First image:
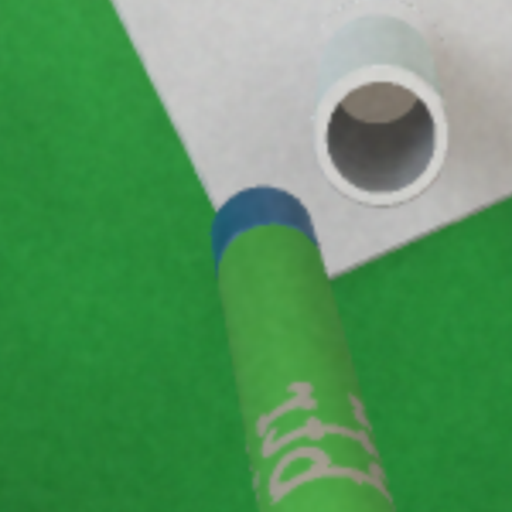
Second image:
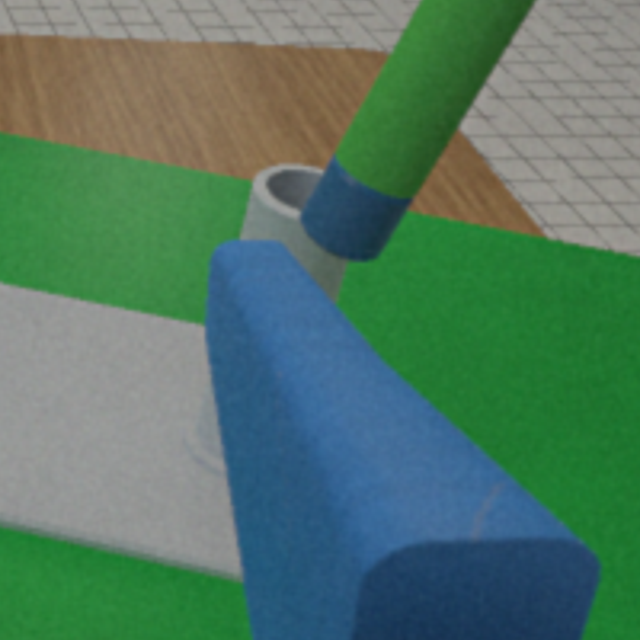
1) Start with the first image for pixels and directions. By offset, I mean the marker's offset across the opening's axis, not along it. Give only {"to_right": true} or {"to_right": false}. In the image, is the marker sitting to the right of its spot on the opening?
{"to_right": false}
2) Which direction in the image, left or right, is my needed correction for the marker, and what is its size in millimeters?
Right, 13 mm
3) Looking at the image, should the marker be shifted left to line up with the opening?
No
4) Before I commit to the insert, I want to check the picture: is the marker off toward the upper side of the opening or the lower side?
It's off toward the lower side in the picture.
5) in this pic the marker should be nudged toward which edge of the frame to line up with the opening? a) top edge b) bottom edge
a
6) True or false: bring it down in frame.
False
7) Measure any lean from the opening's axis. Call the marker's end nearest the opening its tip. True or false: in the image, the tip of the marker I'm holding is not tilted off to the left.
False
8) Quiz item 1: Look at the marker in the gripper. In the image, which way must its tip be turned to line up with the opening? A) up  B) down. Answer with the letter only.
B
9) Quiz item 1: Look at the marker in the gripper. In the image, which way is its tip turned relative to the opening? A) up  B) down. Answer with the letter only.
A
